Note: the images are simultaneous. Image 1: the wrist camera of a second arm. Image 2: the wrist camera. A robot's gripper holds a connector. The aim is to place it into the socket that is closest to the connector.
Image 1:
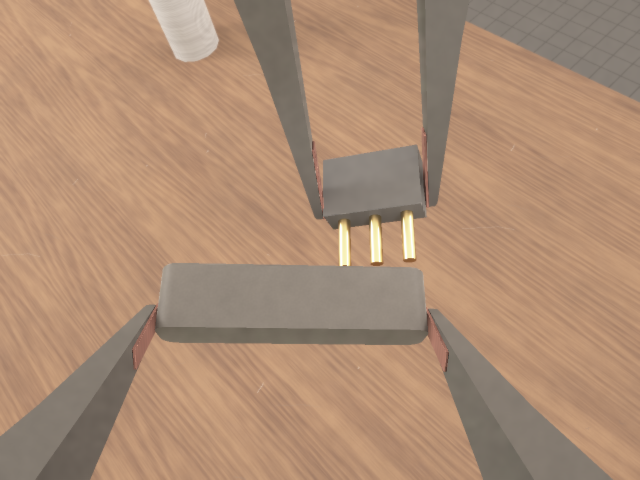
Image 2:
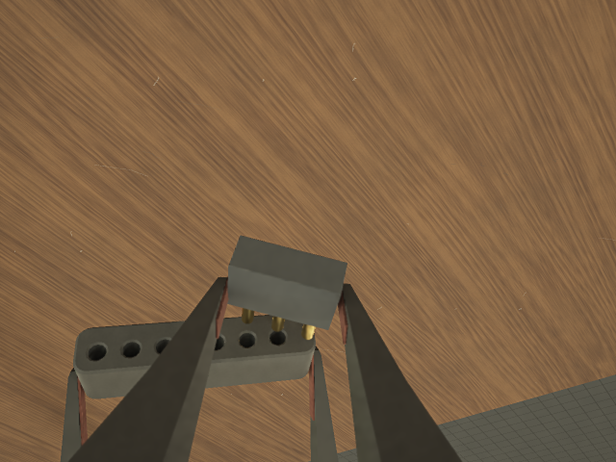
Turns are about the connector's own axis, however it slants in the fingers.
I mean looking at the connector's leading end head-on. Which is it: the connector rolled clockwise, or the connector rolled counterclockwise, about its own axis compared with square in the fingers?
counterclockwise
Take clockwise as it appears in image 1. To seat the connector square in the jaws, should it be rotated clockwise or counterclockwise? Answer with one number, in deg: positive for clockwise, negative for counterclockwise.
11
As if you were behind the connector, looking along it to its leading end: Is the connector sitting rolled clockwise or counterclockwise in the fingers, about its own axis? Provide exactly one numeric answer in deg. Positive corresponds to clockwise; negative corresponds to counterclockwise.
11
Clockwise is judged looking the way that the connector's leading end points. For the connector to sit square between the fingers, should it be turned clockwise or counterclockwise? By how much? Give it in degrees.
counterclockwise, 11°
